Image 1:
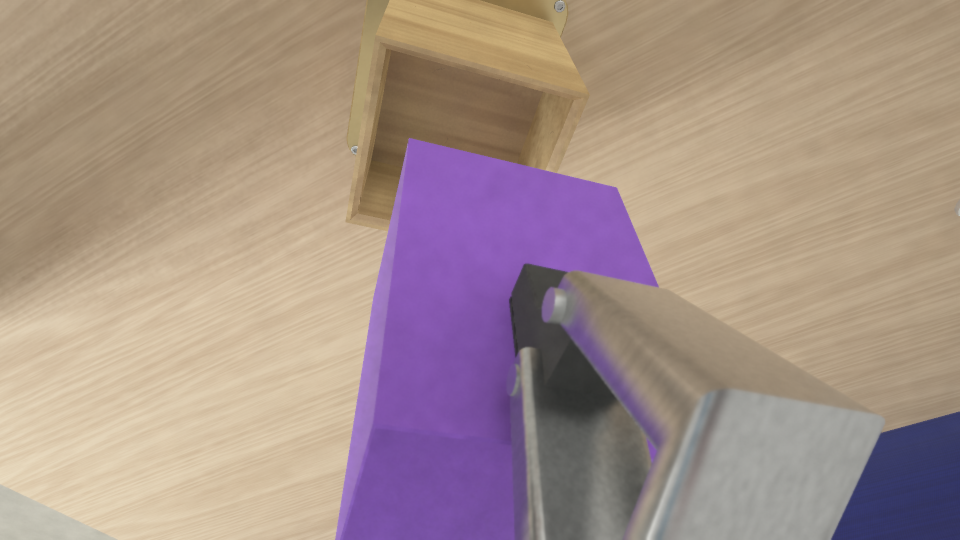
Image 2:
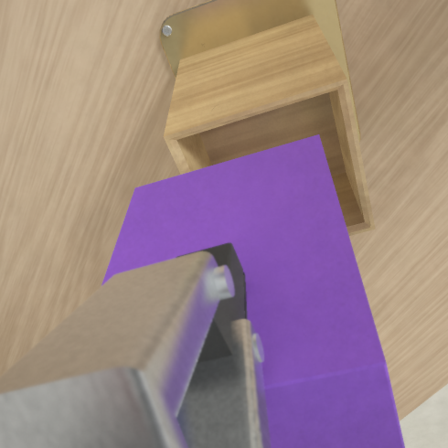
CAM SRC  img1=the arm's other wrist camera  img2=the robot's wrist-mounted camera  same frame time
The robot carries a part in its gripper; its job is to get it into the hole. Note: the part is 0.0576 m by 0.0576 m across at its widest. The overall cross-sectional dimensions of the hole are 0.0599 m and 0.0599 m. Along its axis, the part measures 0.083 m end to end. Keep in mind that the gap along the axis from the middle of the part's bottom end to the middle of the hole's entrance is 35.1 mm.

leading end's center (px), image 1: [485, 245]
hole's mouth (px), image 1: [458, 163]
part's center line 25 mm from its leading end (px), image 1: [490, 305]
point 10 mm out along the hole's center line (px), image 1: [458, 178]
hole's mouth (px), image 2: [277, 186]
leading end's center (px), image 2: [252, 236]
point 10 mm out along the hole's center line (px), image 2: [279, 200]
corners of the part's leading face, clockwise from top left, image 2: [135, 187], [318, 133], [354, 279], [201, 314]
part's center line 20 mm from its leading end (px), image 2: [253, 275]
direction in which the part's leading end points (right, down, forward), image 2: [0.00, -0.60, 0.80]
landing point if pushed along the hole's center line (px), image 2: [248, 180]
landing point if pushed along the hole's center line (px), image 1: [481, 185]
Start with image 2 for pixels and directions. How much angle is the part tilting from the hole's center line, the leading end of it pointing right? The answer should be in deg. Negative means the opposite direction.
1
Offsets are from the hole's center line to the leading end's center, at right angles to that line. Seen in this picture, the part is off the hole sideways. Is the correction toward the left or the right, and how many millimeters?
Toward the right, 10.9 mm
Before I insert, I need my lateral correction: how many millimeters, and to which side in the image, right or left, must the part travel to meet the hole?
10.9 mm, right
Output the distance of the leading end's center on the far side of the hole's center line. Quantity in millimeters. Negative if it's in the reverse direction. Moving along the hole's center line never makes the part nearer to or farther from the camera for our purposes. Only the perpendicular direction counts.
-4.2
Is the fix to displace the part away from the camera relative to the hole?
Yes
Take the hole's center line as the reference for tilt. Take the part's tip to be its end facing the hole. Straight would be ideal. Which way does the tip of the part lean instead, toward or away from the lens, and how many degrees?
Away from the lens, 2°
